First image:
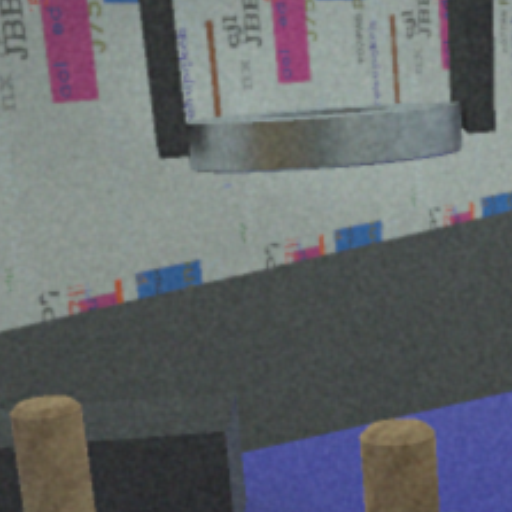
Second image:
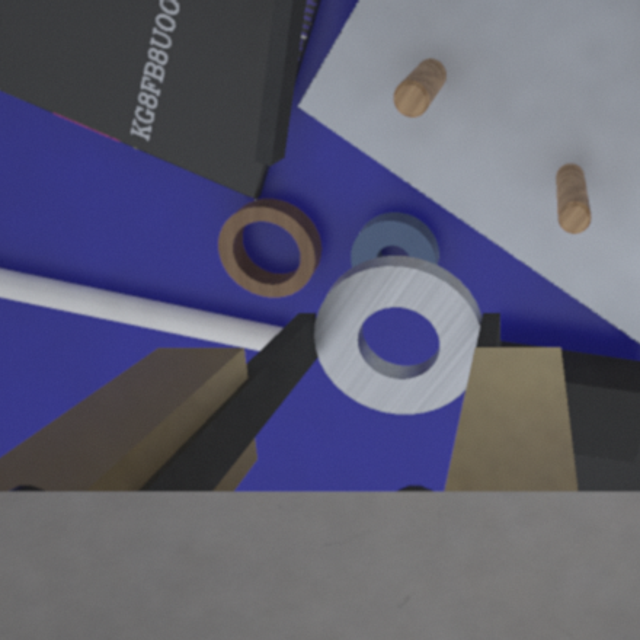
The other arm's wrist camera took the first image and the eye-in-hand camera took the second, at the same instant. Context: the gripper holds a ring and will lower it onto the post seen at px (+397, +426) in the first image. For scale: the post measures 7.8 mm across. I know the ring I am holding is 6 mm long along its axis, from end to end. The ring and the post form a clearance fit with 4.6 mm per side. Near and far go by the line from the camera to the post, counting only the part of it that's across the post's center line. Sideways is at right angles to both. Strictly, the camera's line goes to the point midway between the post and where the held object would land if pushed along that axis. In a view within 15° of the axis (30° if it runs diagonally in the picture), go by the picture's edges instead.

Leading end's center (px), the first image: [327, 158]
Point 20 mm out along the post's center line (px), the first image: [384, 233]
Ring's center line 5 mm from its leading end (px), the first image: [323, 118]
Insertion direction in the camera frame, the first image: [0.04, 0.96, 0.28]
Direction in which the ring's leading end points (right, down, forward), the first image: [0.06, 0.96, 0.26]
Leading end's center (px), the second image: [402, 331]
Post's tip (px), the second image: [410, 99]
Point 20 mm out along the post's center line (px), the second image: [395, 119]
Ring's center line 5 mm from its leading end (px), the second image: [399, 342]
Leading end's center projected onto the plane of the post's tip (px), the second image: [418, 286]
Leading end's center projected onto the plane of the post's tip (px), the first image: [341, 340]

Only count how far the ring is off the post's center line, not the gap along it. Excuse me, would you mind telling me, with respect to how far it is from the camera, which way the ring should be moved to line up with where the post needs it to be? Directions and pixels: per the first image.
Nearer the camera

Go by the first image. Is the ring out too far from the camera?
Yes

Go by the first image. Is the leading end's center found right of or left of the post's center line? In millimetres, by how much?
5.7 mm left

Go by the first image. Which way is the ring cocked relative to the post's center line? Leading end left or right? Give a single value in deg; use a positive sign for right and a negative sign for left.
1

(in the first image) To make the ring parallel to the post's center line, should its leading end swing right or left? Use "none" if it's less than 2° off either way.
none

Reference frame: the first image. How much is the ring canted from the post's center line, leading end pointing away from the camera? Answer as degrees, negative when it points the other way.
-1
